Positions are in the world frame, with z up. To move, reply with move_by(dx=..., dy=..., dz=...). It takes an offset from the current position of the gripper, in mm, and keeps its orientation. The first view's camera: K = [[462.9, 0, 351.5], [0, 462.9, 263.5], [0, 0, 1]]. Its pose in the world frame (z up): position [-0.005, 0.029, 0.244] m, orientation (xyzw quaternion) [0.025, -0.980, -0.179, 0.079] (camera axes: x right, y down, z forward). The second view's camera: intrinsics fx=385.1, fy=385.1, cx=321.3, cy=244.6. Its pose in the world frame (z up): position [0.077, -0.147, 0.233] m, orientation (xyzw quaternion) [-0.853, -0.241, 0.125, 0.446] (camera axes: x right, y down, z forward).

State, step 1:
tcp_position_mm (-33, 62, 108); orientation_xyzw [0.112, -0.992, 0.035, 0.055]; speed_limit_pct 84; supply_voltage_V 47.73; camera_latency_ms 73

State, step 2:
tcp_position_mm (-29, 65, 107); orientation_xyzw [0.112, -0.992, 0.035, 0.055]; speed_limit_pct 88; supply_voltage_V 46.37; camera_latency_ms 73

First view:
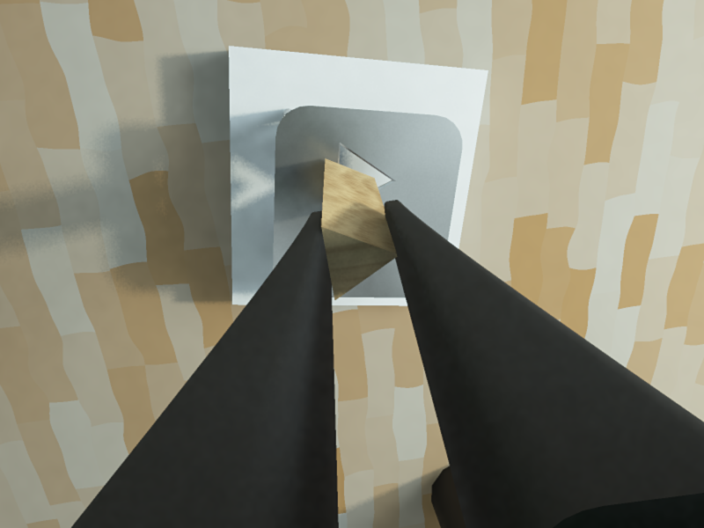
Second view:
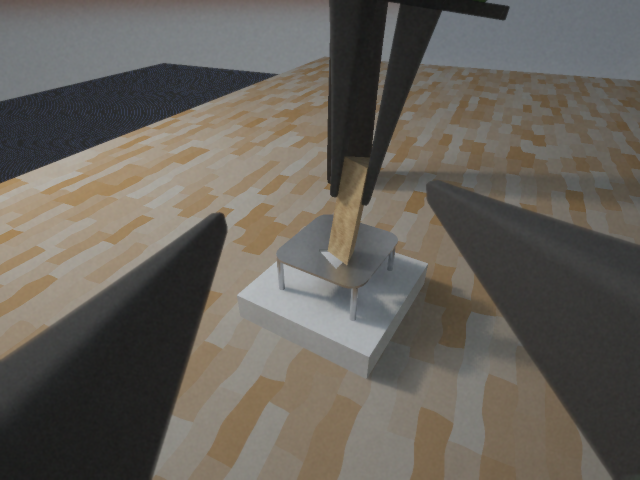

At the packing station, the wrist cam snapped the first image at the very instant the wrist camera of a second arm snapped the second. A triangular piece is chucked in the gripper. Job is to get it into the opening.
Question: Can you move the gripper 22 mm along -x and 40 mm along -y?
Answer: move_by(dx=-22, dy=-40, dz=0)
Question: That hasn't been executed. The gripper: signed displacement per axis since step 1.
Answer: (4, 3, -1)
